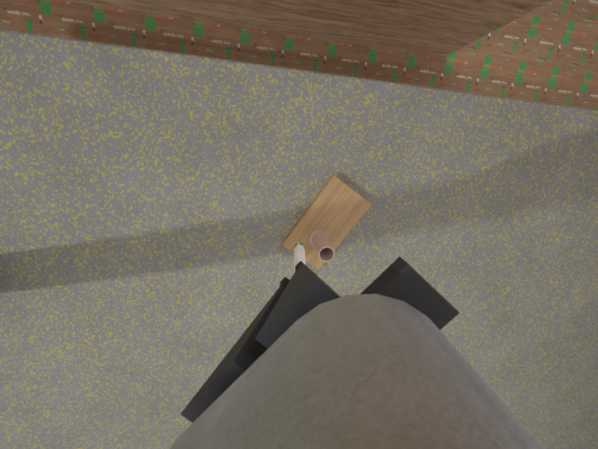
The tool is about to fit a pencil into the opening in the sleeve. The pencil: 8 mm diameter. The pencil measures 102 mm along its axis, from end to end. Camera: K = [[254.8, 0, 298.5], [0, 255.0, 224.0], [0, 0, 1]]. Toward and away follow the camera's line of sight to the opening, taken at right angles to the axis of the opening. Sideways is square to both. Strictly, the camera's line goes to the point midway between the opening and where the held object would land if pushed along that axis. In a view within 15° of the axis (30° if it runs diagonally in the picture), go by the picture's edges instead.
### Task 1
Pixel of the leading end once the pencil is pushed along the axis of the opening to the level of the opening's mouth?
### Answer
(298, 236)

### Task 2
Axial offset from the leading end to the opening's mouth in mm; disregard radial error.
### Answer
10.2 mm

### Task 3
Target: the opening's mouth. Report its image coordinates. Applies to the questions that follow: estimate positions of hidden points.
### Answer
(326, 254)

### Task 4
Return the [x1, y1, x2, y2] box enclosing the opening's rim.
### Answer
[319, 247, 333, 260]

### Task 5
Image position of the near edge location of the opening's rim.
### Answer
(324, 248)

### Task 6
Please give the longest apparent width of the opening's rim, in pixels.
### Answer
14 px

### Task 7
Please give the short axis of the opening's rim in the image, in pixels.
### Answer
12 px

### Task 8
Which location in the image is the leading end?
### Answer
(299, 240)

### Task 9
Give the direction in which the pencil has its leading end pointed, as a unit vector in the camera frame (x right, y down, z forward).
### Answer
[0.00, -0.20, 0.98]

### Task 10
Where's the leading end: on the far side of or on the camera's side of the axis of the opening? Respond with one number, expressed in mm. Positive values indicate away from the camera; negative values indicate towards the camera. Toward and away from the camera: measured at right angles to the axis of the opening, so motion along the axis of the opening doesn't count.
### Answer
-27.8

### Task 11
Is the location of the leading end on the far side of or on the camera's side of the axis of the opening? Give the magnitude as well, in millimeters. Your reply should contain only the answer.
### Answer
camera's side, 27.8 mm

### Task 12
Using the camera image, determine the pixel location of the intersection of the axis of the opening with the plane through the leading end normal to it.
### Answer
(328, 258)

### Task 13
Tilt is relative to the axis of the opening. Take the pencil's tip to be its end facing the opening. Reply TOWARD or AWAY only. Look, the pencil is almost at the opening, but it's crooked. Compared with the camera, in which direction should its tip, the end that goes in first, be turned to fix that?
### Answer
TOWARD

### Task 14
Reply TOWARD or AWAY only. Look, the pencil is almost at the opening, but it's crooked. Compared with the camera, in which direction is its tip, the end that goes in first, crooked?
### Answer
AWAY

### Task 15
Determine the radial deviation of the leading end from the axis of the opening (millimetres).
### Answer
33.1 mm
